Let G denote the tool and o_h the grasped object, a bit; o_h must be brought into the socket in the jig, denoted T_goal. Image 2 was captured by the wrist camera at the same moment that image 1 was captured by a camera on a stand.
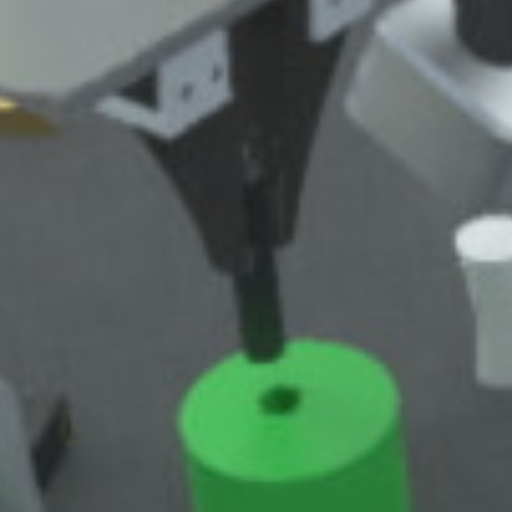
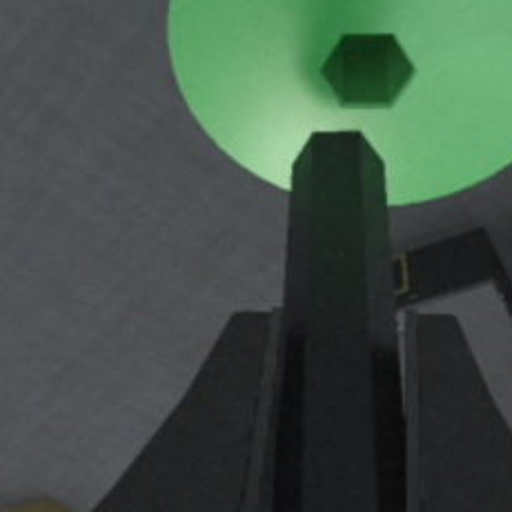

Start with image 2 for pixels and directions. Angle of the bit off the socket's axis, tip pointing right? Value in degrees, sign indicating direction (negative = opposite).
0

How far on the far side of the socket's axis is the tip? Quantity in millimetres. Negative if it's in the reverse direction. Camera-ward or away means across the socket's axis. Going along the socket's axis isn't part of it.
6

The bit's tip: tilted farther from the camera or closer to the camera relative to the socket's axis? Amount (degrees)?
1° farther
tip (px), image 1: (264, 353)
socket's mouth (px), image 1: (280, 399)
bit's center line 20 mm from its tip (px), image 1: (254, 274)
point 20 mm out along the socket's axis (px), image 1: (269, 320)
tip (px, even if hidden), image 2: (338, 160)
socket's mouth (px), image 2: (367, 72)
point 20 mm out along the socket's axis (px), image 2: (374, 195)
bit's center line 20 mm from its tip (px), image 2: (338, 300)
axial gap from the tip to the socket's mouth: 7 mm
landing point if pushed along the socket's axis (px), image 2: (337, 119)
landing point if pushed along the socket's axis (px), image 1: (268, 381)
